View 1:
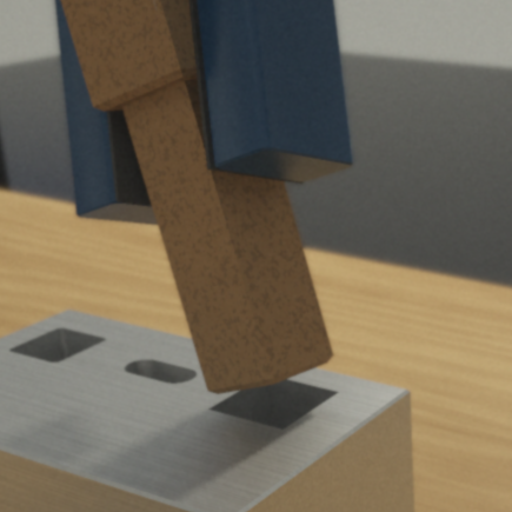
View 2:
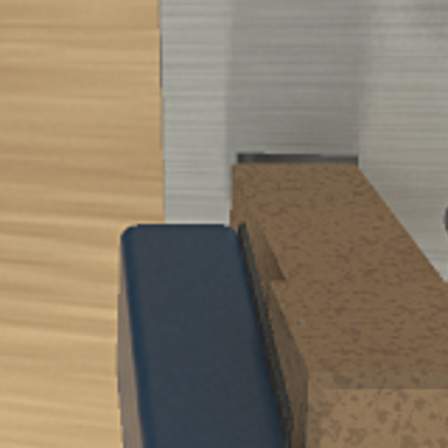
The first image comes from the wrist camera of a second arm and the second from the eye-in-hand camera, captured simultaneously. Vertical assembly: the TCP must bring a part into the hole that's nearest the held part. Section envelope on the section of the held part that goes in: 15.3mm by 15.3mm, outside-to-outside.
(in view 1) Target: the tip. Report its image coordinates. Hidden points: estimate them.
[273, 378]
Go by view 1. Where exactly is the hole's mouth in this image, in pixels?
[274, 400]
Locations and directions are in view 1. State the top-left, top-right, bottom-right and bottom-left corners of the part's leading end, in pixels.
[217, 394], [272, 373], [327, 363], [273, 384]
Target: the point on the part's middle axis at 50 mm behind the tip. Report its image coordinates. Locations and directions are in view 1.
[186, 84]
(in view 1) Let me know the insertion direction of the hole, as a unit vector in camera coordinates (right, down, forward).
[0.00, 0.91, 0.41]
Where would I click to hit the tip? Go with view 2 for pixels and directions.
[289, 219]
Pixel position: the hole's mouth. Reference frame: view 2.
[297, 213]
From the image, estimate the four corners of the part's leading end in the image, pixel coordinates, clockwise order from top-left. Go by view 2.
[238, 169], [345, 169], [340, 269], [235, 269]
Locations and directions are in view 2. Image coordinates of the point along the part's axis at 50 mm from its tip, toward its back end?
[380, 390]
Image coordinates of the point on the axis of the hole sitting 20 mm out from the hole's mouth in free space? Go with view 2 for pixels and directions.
[263, 246]
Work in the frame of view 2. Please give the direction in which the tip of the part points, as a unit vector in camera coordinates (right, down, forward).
[0.02, -0.25, 0.97]
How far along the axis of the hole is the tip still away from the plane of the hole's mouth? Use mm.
4.2 mm
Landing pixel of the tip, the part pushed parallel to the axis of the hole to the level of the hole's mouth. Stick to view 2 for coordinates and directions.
[296, 213]
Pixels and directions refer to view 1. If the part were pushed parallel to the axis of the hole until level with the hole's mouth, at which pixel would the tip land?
[275, 400]
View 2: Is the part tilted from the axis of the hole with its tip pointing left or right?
Left
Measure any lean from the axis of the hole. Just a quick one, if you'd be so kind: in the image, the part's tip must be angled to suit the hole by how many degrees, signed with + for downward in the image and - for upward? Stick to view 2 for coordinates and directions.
+6°
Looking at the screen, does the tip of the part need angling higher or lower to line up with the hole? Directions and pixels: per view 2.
Lower
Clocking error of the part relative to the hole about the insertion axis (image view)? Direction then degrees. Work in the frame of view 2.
CW 3 deg
